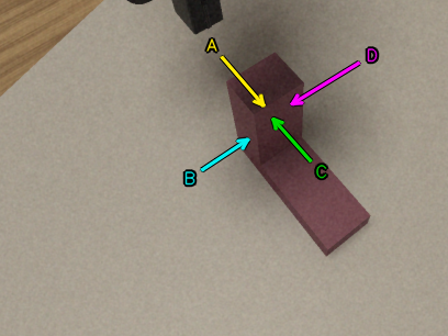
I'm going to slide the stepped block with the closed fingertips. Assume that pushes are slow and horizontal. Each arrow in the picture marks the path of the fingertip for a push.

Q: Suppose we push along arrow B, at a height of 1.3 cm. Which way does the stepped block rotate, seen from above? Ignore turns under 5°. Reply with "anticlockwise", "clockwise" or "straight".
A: clockwise
